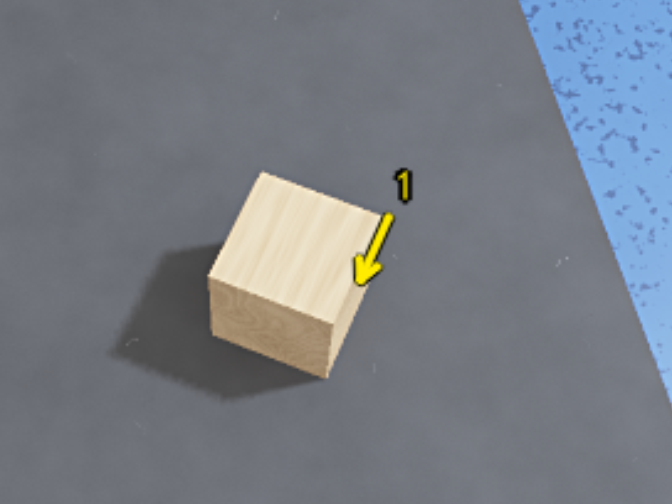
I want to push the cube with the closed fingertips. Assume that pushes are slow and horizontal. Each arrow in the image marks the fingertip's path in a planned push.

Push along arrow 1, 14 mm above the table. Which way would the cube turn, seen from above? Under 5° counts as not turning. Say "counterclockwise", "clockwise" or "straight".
clockwise
